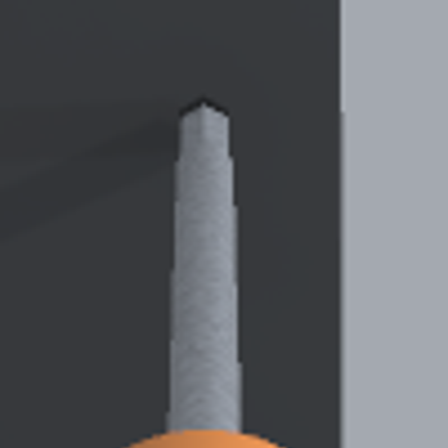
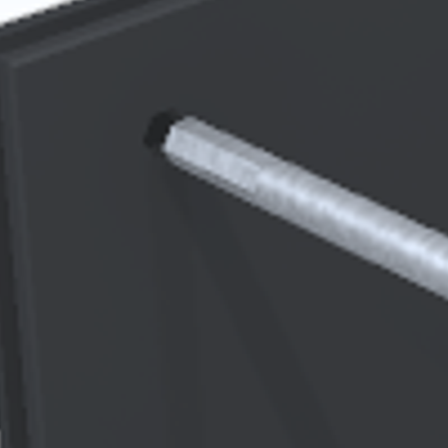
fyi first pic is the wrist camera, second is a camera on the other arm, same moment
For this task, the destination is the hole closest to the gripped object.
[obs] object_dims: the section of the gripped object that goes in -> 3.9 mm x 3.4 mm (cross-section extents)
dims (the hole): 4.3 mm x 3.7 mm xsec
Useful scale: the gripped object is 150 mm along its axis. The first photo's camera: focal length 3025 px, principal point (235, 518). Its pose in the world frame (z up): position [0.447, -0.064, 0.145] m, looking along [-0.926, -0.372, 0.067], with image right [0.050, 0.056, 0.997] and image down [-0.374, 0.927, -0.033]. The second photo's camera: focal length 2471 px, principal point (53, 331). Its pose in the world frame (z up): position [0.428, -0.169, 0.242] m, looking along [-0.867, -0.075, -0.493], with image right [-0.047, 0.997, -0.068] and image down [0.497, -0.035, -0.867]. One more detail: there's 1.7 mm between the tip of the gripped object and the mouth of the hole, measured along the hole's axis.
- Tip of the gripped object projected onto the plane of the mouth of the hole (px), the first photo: (203, 126)
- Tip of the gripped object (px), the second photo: (179, 139)
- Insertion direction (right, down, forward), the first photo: [-0.07, -0.29, 0.95]
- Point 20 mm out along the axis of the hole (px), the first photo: (222, 173)

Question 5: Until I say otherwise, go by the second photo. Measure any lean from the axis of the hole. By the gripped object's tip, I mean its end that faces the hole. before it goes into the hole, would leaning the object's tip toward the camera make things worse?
yes

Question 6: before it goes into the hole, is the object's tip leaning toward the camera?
yes
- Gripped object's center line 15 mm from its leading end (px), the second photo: (320, 207)
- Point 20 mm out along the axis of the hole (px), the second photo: (333, 217)
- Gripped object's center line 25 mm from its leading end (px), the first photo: (204, 232)
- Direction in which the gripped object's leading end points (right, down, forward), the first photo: [-0.01, -0.39, 0.92]
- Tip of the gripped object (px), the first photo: (204, 130)
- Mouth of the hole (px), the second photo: (164, 133)
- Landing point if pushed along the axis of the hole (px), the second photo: (165, 132)
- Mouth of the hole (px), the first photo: (203, 124)

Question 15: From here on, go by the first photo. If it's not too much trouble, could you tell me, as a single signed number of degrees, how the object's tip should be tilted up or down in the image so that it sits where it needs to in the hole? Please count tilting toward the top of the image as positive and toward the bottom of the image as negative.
-6.0°
